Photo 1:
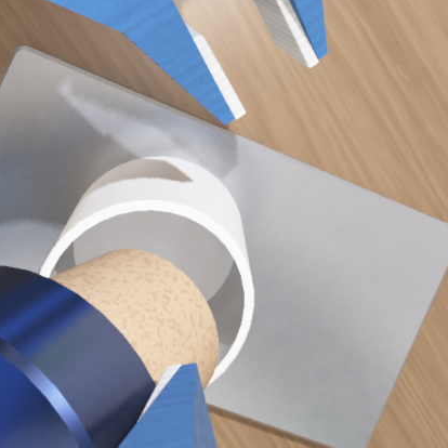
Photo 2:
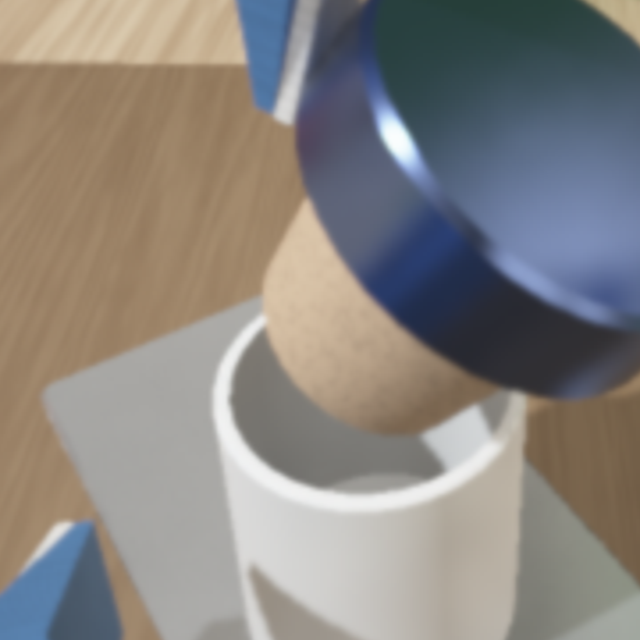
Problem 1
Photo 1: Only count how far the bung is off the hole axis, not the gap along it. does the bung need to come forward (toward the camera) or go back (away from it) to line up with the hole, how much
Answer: forward, 0.9 mm

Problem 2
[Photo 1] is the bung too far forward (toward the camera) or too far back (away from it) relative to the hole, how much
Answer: too far back, 0.9 mm

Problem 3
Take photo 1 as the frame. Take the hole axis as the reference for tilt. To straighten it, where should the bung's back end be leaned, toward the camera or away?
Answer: It should be leaned toward the camera.

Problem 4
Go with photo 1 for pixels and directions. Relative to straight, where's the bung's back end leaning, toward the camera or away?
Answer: It's leaning away from the camera.

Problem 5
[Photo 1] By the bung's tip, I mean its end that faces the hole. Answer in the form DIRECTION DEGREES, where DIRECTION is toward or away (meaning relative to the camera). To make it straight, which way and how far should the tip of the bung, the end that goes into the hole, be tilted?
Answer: away 16.0

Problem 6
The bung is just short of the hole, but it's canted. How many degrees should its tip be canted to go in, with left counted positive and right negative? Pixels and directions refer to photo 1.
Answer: +29.6°
